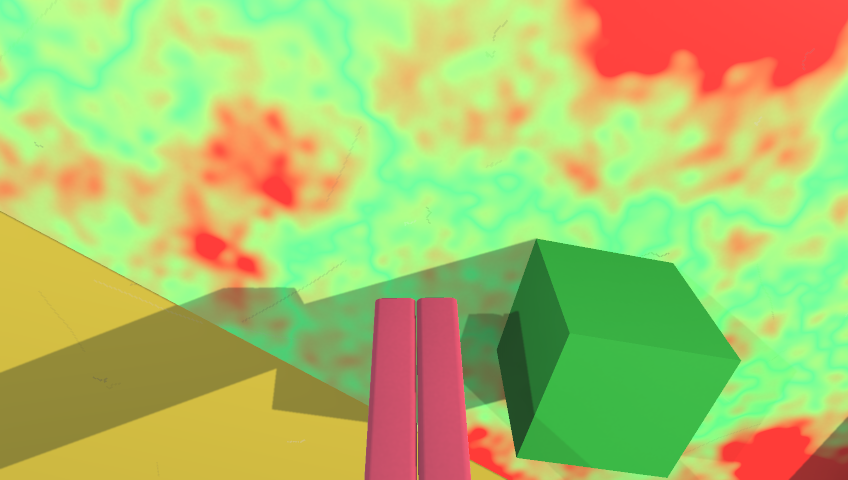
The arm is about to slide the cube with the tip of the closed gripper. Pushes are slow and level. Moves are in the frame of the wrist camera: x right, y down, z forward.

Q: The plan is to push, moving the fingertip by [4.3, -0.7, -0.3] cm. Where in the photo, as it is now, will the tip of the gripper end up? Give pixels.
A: [625, 299]

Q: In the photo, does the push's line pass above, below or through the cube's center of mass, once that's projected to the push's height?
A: Above it

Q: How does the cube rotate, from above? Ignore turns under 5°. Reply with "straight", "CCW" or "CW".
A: CW
